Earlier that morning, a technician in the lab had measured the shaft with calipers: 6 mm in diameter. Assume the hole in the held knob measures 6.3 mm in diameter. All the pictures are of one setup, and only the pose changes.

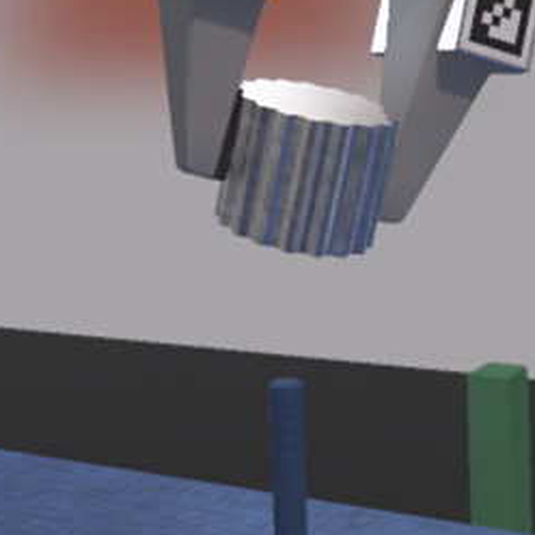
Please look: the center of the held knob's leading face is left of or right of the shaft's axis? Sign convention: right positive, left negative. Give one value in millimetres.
2.1
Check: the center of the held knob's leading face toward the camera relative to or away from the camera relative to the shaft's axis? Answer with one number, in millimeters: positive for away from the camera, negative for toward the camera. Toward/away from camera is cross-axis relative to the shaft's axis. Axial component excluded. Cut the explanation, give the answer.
0.4
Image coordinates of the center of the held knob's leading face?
(292, 228)
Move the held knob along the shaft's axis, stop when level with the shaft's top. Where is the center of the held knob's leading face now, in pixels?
(297, 380)

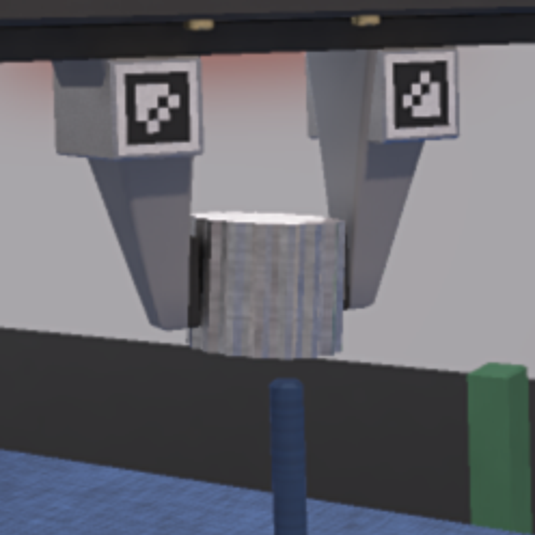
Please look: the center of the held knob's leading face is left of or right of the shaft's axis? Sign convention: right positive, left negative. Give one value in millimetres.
-3.8
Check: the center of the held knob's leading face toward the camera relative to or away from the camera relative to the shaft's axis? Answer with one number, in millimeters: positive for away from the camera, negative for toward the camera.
5.9
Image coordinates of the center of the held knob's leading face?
(263, 346)
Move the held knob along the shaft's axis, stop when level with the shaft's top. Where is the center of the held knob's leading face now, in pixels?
(264, 374)

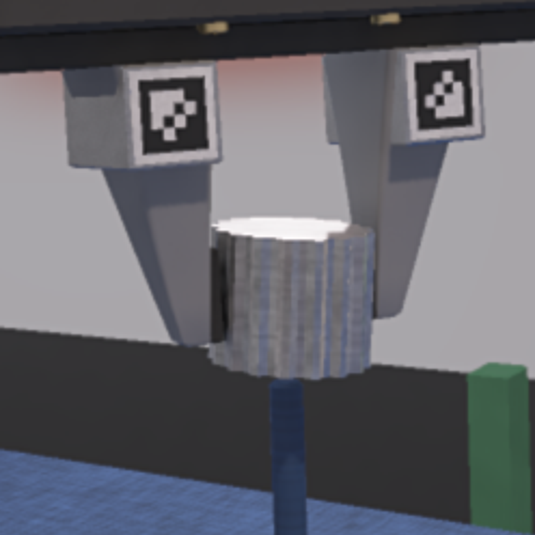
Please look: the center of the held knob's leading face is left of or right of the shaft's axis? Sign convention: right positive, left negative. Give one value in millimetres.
0.7
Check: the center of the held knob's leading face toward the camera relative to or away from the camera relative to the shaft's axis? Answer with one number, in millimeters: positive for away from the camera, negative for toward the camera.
-3.0
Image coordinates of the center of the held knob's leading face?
(288, 359)
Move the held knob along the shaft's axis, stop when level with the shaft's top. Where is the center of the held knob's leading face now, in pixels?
(289, 384)

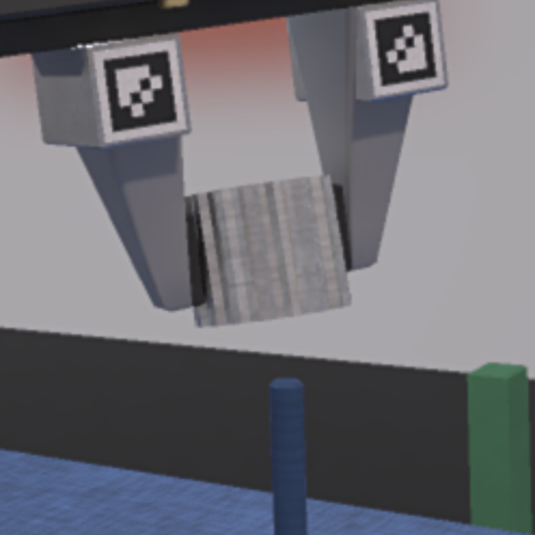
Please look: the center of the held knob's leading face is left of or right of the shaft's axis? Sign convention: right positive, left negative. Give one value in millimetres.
-1.9
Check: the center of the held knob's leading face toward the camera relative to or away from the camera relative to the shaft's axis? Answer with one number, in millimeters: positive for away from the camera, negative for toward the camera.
3.2
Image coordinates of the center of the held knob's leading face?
(273, 315)
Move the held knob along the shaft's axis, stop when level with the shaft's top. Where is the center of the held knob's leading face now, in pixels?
(275, 377)

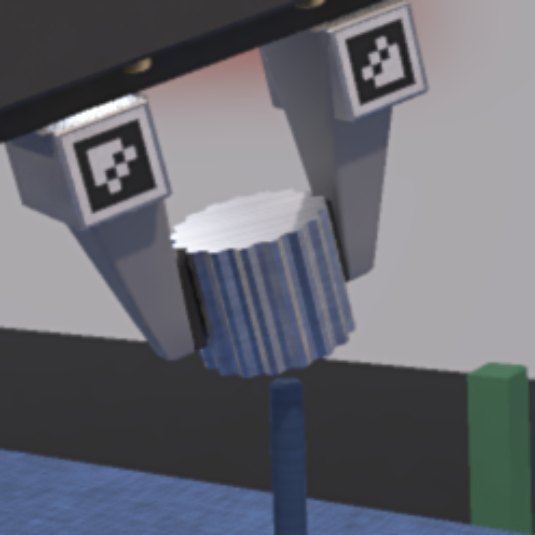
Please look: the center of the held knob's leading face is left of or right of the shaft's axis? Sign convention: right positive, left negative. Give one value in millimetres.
-1.2
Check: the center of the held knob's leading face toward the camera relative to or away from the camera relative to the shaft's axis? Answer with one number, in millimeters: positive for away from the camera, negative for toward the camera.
1.5
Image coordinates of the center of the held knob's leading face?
(277, 340)
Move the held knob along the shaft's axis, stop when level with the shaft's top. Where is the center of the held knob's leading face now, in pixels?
(278, 379)

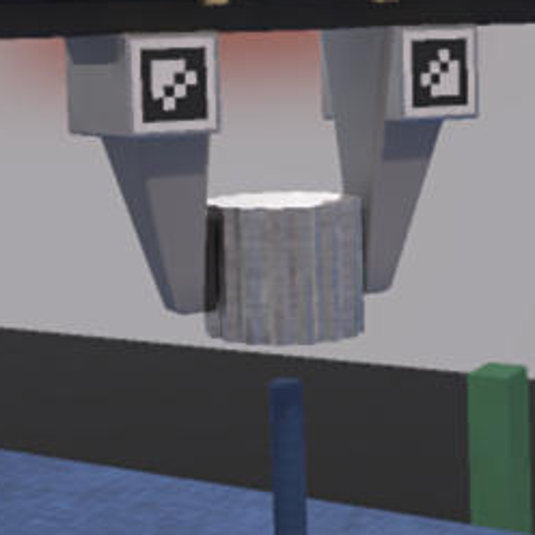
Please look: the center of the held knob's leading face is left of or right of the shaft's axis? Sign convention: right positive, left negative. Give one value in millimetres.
0.0
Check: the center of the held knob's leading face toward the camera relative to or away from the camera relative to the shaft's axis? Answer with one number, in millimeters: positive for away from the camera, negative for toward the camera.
0.0
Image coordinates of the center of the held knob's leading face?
(284, 330)
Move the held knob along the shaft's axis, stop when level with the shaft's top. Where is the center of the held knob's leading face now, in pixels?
(285, 380)

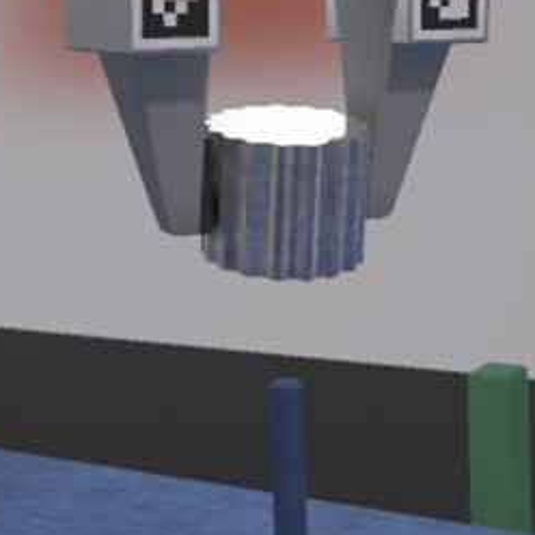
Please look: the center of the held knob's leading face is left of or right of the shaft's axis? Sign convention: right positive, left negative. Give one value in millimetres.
-0.1
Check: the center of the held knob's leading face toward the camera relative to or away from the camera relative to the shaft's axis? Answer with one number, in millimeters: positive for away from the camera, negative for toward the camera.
-3.7
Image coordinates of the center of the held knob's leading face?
(281, 254)
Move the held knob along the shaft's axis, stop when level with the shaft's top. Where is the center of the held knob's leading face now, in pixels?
(285, 385)

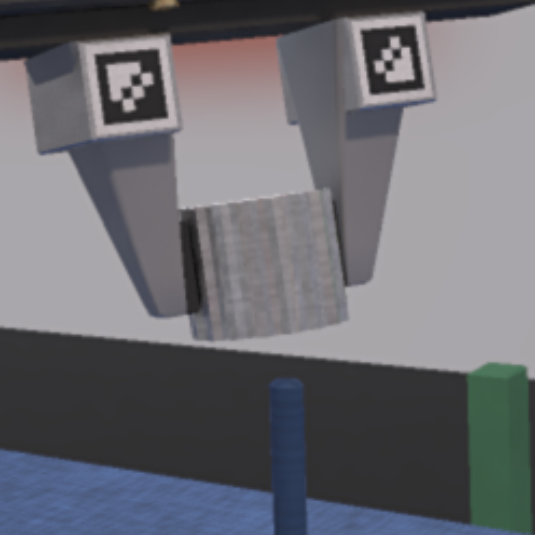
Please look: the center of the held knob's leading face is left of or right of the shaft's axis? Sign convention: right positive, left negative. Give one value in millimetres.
-2.5
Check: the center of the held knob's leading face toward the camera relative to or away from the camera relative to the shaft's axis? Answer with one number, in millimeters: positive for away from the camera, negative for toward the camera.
1.5
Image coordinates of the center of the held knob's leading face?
(270, 328)
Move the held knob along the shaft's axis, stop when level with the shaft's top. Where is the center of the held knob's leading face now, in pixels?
(271, 379)
